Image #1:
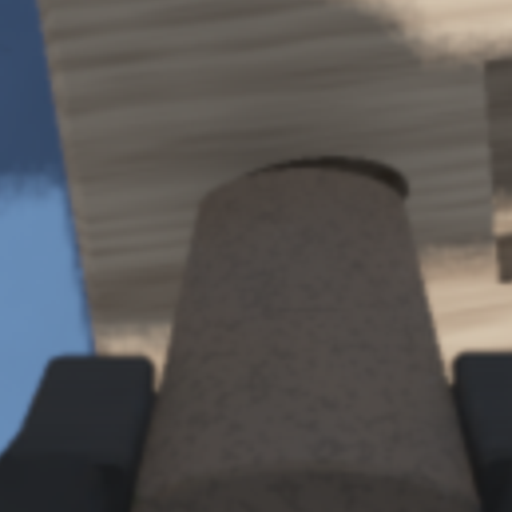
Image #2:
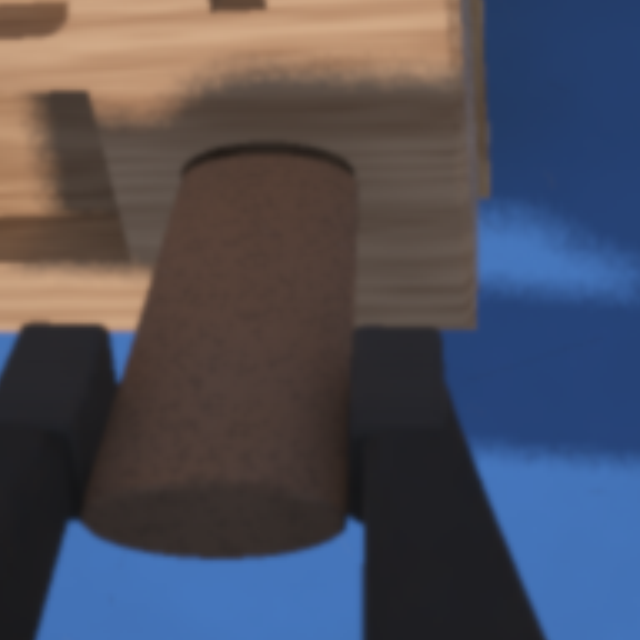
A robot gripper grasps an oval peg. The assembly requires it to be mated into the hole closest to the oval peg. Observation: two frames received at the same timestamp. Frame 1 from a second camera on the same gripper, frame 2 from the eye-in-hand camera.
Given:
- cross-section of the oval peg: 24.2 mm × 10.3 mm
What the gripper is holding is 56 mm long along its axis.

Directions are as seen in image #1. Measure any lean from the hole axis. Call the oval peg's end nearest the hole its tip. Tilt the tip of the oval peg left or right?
Left
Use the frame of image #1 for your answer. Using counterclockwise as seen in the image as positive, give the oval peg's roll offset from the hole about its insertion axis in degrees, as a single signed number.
-6
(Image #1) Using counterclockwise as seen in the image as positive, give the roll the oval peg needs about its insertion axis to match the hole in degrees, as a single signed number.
6
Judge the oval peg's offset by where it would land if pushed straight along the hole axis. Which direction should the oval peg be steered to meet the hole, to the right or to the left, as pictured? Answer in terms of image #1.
It should be steered to the right.
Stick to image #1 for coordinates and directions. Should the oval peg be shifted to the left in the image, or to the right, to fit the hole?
It should be shifted to the right.
